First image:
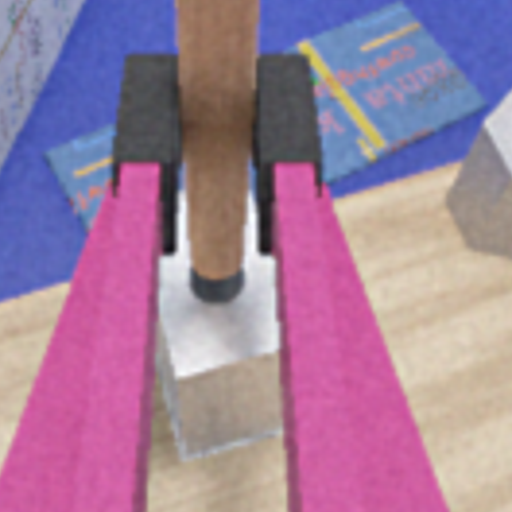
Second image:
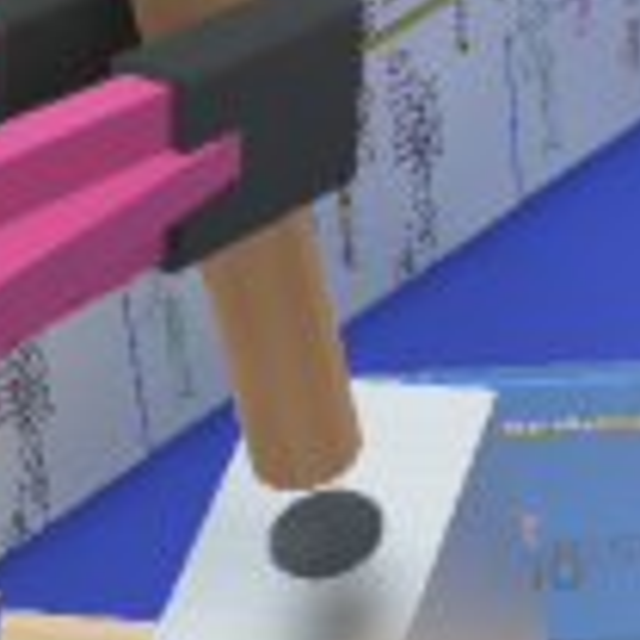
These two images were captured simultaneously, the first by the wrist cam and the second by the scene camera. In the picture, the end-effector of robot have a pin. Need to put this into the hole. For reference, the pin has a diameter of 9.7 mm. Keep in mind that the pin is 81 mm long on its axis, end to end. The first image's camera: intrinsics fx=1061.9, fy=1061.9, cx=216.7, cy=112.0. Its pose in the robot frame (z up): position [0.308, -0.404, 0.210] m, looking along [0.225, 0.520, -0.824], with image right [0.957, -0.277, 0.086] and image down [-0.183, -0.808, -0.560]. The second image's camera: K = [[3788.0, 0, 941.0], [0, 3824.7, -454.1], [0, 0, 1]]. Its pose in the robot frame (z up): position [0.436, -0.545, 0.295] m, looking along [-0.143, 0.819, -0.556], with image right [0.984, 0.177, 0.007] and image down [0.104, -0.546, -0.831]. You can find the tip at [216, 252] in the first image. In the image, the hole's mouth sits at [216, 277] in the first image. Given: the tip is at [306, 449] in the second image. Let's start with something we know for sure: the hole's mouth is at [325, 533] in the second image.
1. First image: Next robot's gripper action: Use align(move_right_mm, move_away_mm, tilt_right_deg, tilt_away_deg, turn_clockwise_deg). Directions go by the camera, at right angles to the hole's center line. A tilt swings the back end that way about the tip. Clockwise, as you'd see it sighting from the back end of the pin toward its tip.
align(0.0, 0.0, 0, 0, 0)
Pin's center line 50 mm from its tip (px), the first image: [217, 85]
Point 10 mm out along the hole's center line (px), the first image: [216, 253]
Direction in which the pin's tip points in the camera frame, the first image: [0.00, 0.54, 0.84]
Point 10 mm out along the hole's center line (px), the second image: [306, 451]
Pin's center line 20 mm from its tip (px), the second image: [264, 277]
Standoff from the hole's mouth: 10.2 mm
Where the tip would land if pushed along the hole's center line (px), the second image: [326, 533]
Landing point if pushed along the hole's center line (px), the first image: [216, 277]

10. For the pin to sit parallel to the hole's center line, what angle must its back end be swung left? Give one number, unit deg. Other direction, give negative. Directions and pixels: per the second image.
0
